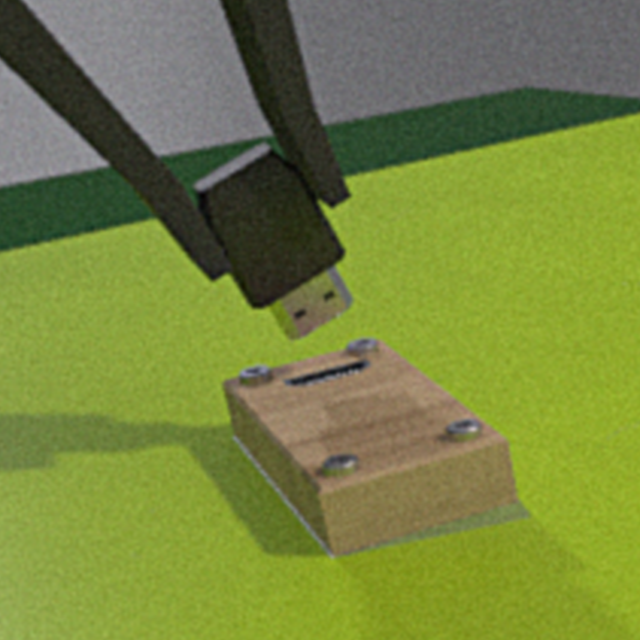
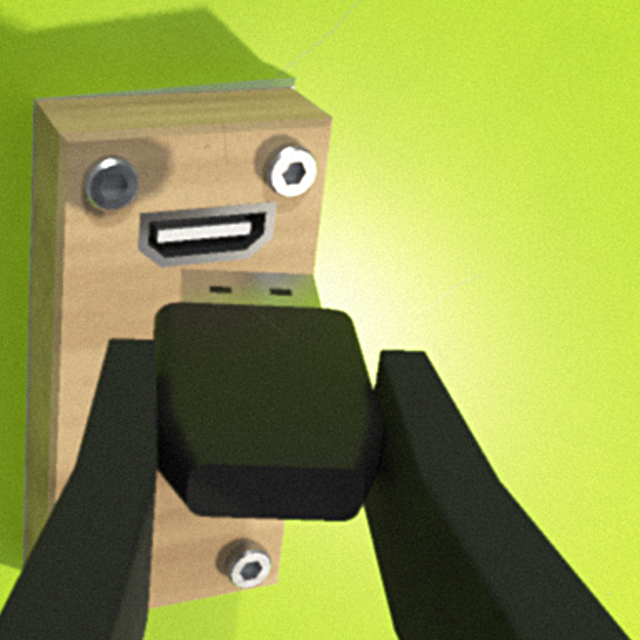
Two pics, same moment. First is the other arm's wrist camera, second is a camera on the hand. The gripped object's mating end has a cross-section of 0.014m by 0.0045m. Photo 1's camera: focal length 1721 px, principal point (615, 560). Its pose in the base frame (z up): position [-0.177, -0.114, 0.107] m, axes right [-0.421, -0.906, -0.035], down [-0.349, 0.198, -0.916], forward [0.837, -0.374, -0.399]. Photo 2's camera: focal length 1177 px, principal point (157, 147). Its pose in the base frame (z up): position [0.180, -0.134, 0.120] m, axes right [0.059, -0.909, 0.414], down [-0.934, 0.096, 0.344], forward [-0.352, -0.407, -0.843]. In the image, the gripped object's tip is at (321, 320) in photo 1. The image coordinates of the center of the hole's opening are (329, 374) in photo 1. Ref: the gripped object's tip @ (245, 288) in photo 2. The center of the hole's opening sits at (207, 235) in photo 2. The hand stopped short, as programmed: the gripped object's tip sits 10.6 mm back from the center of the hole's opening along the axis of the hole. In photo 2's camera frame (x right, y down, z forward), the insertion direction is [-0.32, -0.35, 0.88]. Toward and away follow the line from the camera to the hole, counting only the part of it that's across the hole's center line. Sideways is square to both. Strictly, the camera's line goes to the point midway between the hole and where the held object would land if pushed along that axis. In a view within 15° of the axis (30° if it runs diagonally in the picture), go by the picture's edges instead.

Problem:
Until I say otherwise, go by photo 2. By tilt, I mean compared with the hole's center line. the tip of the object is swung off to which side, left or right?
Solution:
right
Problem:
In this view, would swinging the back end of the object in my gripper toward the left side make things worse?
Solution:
Yes
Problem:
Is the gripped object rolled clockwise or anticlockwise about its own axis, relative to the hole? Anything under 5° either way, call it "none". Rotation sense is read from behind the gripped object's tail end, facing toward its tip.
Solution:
none
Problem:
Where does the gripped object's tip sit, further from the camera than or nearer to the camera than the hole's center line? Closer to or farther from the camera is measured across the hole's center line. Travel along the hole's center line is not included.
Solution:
further
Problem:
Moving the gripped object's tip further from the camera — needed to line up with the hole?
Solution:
no
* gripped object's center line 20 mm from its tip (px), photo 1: (267, 227)
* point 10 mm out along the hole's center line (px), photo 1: (318, 322)
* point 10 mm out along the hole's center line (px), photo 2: (241, 274)
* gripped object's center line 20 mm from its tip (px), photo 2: (262, 401)
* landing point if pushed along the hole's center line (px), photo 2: (209, 246)
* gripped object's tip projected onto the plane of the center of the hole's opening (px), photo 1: (333, 375)
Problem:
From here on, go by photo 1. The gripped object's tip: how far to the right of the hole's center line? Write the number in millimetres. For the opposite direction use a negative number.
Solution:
0.7
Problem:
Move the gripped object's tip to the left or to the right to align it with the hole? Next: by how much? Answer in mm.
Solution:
left, 0.7 mm
